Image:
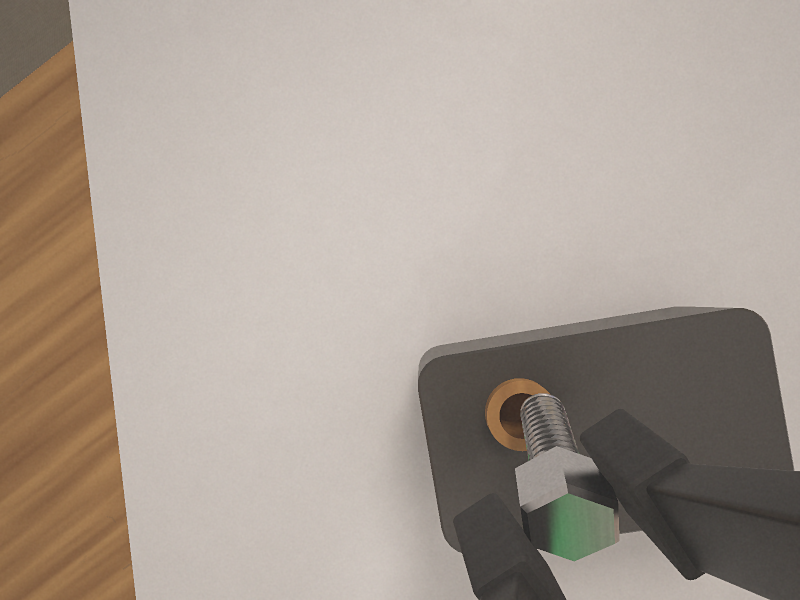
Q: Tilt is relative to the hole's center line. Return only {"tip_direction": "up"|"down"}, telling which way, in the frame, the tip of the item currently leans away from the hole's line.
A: {"tip_direction": "up"}

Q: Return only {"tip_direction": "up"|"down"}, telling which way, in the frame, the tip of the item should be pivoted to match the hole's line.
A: {"tip_direction": "down"}

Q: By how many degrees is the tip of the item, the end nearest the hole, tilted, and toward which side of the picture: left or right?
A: 5° to the right

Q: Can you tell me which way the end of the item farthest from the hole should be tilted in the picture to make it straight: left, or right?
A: Right

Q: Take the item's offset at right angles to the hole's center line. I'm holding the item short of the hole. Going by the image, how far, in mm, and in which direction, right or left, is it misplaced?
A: 4.0 mm, right

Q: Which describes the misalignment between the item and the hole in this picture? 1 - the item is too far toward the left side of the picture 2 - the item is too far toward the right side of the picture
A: 2

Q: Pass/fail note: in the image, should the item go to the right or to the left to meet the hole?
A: To the left

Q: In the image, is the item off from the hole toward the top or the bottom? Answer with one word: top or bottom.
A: top
